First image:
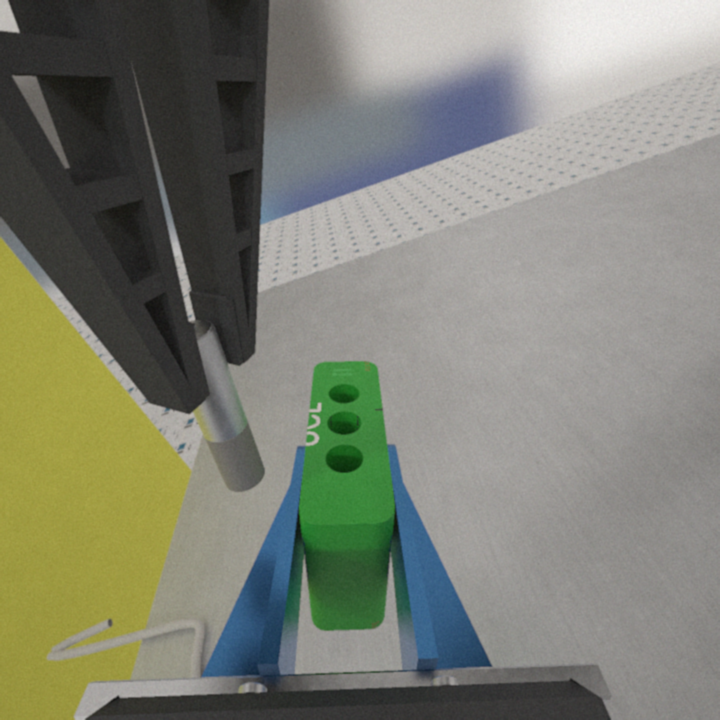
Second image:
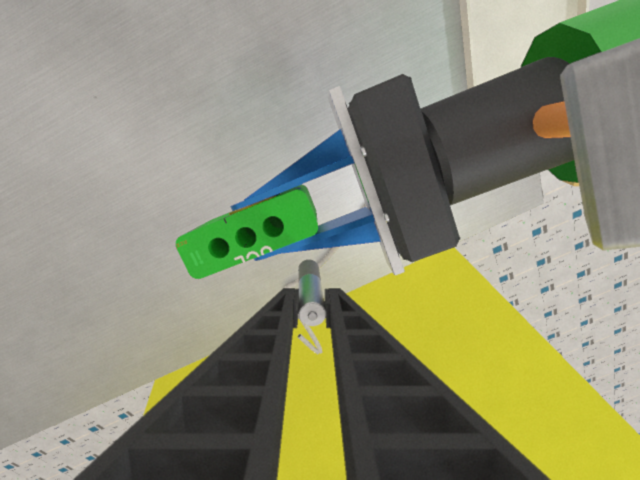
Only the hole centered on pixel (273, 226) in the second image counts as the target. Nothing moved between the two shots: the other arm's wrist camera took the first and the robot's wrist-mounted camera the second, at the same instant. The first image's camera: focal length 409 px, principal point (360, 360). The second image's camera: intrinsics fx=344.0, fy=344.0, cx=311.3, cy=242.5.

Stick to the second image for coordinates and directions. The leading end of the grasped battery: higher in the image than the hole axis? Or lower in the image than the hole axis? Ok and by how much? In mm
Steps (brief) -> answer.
Tip at (308, 268), hole at (273, 226)
Gap along the axis ≈ 3.3 mm
Pushed straight in, it lands at (308, 266)
Its miss has a component of 40.1 px down in the image
Scale that way ≈ 1.92 px/mm
Offset = 40.1 / 1.92 = 20.9 mm
Answer: 20.9 mm lower
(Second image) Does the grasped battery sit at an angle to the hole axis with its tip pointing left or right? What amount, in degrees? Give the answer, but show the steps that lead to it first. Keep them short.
Tip at (308, 268)
30 mm back along its center line: (311, 297)
If it were straight, that would be at (308, 289)
The difference has a component of 3.0 px right
At about 2.38 px/mm, that's 3.0 / 2.38 = 1.3 mm
Its rear end leans asin(1.3 / 30) = 2° that way, so its tip points left
Answer: 2° left
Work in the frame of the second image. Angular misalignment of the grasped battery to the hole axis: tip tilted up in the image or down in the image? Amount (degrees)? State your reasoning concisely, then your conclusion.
Tip at (308, 268)
30 mm back along its center line: (311, 297)
If it were straight, that would be at (308, 289)
The difference has a component of 7.9 px down in the image
At about 2.25 px/mm, that's 7.9 / 2.25 = 3.5 mm
Its rear end leans asin(3.5 / 30) = 7° that way, so its tip points up in the image
Answer: 7° up
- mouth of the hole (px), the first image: (344, 458)
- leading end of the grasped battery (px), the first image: (245, 476)
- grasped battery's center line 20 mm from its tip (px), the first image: (222, 419)
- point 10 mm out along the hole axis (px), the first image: (344, 432)
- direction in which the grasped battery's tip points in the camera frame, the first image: [0.11, 0.83, 0.55]
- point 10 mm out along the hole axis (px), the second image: (270, 230)
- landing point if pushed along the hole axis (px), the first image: (247, 485)
